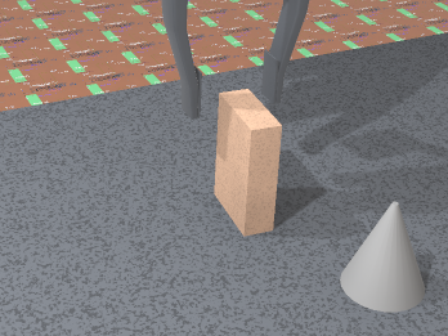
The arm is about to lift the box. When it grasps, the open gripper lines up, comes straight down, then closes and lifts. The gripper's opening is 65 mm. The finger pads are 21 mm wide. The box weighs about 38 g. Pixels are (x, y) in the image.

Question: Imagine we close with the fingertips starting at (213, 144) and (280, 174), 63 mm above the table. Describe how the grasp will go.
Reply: It slips out as the fingers close.
